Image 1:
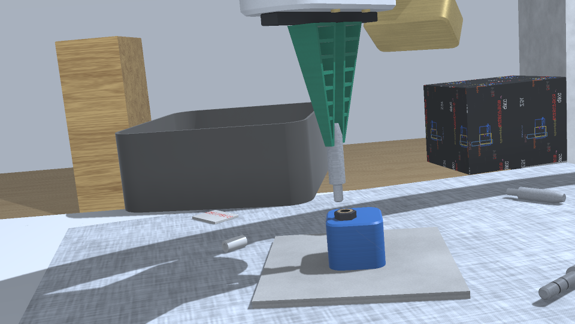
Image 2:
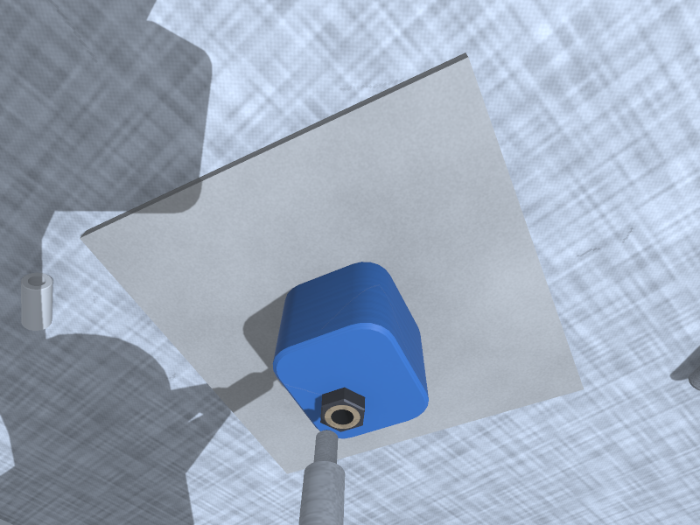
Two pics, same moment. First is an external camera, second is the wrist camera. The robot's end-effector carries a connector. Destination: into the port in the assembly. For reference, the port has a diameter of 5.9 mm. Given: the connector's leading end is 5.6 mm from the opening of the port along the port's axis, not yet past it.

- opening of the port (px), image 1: (345, 210)
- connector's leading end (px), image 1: (338, 201)
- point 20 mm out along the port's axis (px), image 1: (342, 177)
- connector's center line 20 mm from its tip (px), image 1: (336, 167)
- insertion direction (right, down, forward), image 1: [0.09, 0.98, 0.17]
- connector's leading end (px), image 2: (327, 434)
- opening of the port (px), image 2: (342, 417)
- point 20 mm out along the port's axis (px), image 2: (339, 486)
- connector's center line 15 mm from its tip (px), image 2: (323, 489)
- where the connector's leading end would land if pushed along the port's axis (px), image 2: (328, 417)
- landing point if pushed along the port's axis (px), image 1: (339, 210)
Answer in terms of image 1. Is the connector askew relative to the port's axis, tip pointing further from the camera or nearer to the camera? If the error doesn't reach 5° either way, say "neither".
neither
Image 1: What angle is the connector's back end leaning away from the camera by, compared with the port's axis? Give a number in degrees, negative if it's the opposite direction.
0.0
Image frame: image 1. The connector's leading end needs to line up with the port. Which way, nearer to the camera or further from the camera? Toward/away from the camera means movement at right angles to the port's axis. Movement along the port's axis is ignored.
nearer
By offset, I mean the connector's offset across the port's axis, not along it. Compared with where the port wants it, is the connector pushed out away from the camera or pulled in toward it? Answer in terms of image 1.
Pushed out
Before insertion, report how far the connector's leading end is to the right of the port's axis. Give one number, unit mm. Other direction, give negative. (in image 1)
-3.3
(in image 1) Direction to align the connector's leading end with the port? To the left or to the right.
right
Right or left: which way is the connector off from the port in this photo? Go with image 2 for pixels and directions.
It's off to the left.
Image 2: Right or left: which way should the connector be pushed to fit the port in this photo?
It should be pushed to the right.
